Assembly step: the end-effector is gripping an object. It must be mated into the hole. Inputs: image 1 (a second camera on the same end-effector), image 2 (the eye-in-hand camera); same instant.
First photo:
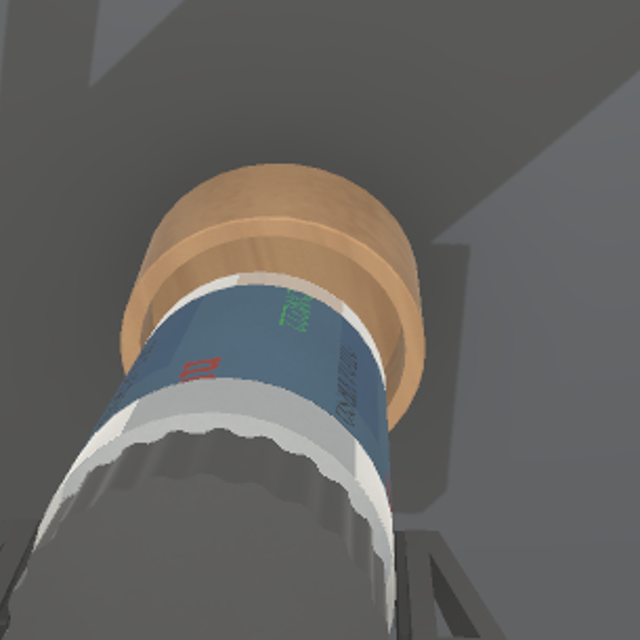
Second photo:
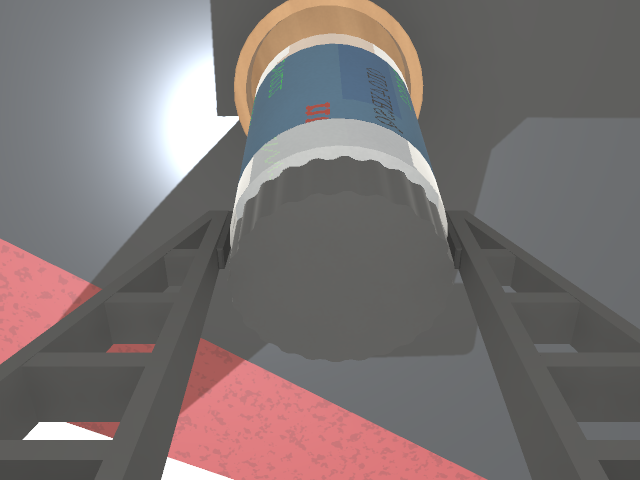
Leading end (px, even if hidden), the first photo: [262, 389]
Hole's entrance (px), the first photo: [273, 353]
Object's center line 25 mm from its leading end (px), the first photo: [247, 448]
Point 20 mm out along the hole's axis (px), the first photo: [265, 417]
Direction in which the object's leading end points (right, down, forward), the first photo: [0.00, -0.11, 0.99]
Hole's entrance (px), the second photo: [328, 93]
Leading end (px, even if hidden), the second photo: [331, 108]
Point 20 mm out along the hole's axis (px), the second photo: [328, 104]
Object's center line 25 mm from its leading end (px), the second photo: [333, 148]
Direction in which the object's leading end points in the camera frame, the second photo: [-0.01, -0.60, 0.80]
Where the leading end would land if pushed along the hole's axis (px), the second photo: [331, 99]
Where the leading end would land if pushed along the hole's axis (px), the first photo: [268, 344]

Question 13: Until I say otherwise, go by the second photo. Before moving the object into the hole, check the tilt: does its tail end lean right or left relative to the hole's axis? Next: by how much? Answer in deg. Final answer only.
1° right

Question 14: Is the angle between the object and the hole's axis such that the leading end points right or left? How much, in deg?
1° left

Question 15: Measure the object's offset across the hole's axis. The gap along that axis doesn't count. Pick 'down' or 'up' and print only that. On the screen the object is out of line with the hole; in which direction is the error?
down

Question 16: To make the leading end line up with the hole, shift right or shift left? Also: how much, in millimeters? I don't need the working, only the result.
1 mm left

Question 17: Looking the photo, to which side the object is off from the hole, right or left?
Right

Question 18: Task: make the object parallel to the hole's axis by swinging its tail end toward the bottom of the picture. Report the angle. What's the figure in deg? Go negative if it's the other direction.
-15
